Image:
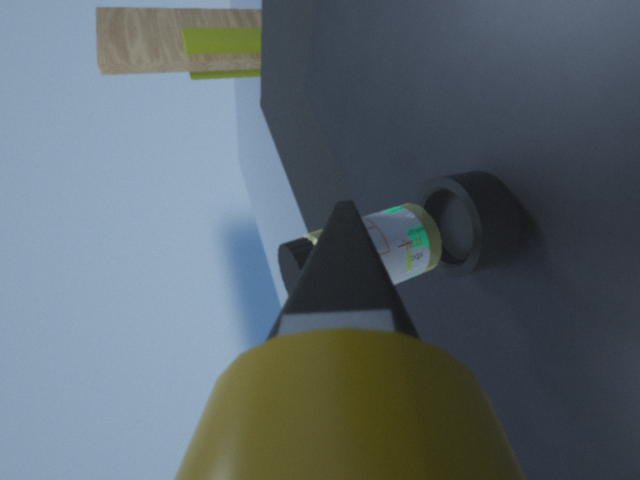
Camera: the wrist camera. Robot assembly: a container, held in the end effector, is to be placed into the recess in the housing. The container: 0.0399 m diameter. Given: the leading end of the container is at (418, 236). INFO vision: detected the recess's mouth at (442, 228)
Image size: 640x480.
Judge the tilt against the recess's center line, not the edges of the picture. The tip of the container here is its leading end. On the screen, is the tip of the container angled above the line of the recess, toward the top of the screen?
Yes
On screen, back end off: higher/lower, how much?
Lower, 6°
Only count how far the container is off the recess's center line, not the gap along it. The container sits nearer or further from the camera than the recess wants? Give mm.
Nearer, 3.6 mm.
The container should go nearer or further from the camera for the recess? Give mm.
Further, 3.6 mm.
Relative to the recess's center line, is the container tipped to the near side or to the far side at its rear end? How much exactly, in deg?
Near side, 4 degrees
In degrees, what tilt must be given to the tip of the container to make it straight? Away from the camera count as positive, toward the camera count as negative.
-4°
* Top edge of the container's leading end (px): (408, 206)
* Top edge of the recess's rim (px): (433, 191)
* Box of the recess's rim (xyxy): [419, 190, 470, 264]
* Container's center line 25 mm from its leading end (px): (382, 249)
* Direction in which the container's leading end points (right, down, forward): [0.89, -0.28, 0.37]
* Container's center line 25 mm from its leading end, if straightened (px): (379, 245)
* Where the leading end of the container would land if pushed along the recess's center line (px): (446, 230)
